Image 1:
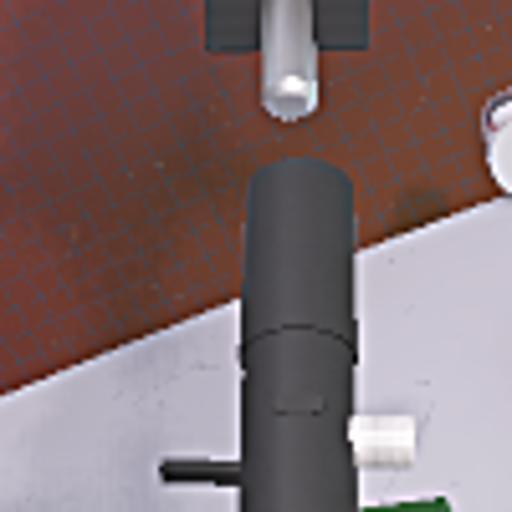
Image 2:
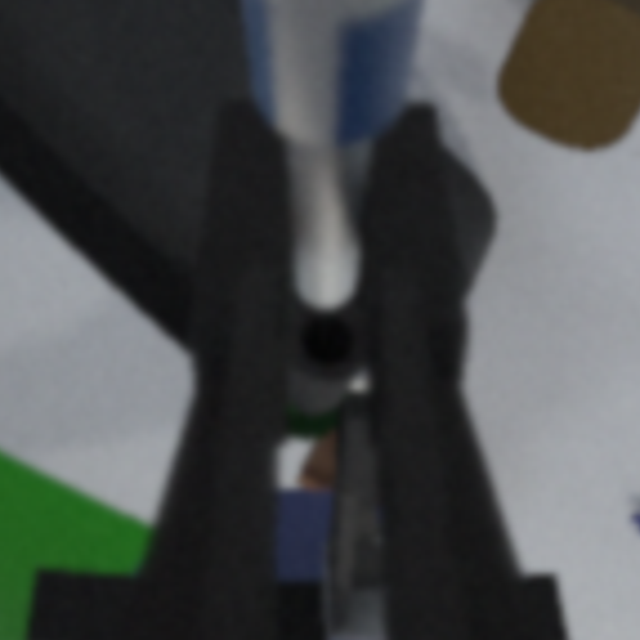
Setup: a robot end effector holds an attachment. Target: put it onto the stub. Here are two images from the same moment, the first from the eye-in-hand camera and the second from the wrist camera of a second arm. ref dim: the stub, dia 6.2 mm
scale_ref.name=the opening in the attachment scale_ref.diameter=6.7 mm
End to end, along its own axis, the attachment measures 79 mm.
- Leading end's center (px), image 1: [300, 191]
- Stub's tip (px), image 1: [290, 105]
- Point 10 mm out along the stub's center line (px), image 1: [293, 165]
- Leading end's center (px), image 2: [327, 340]
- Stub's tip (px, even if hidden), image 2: [325, 282]
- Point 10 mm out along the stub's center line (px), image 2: [325, 304]
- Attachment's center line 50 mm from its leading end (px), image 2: [311, 387]
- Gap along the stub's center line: 17.0 mm
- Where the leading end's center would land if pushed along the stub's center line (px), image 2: [329, 307]
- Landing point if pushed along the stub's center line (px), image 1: [294, 86]
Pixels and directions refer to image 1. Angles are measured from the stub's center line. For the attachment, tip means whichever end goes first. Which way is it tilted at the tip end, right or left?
right
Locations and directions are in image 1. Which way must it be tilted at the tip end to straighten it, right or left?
left
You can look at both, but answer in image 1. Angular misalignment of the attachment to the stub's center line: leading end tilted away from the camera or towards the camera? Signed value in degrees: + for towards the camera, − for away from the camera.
2.6
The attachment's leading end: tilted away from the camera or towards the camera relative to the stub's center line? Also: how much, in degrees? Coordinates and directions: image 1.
Towards, 2.6 deg
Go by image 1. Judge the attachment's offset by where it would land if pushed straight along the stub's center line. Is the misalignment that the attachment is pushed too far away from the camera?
No
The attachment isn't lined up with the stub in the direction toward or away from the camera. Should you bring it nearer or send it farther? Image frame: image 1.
Farther
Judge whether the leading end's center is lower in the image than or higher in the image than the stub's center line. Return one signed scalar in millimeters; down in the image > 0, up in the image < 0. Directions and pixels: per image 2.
2.9
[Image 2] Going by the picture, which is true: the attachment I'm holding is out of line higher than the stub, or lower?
lower
